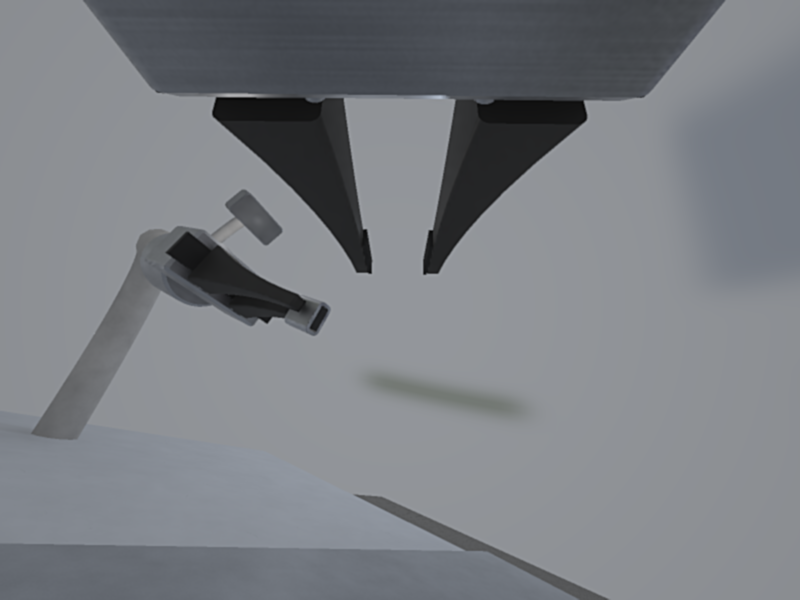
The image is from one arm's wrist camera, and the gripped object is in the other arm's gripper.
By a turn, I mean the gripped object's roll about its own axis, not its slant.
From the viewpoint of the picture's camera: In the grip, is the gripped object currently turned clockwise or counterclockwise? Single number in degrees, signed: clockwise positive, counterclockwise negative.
-6

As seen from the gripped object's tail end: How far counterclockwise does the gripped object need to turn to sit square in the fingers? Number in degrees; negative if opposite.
6
